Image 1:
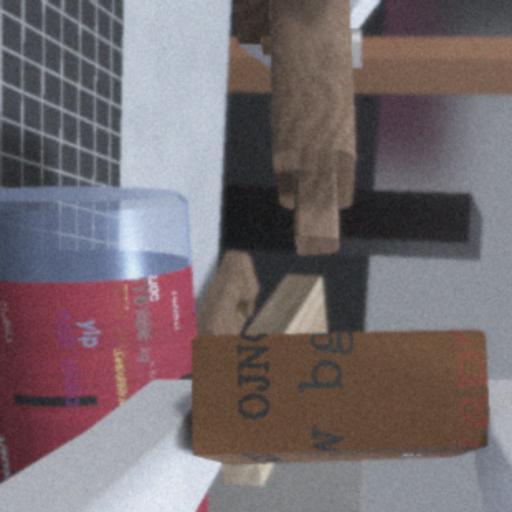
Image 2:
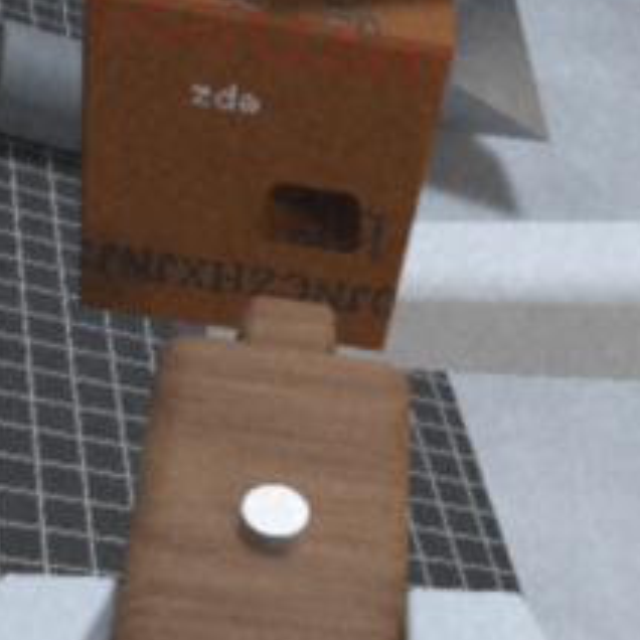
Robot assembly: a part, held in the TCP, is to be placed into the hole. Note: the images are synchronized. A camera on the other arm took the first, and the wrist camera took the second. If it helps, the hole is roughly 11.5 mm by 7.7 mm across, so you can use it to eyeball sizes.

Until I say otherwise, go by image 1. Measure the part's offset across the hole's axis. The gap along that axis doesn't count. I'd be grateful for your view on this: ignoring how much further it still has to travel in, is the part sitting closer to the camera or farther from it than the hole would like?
farther
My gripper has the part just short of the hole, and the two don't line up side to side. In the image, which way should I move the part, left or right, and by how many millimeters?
Right, 1.1 mm
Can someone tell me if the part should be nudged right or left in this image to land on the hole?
It should be nudged right.
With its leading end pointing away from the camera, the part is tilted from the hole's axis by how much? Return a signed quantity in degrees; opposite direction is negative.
0
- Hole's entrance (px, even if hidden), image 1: (327, 345)
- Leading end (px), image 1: (317, 245)
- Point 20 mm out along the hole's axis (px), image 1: (323, 213)
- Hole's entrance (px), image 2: (311, 217)
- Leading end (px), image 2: (288, 323)
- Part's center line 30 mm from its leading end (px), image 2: (267, 555)
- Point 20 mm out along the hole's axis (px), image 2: (300, 348)
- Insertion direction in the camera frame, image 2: [0.02, -0.81, 0.58]
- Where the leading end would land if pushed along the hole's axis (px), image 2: (298, 224)
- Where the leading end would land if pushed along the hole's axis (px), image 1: (320, 347)
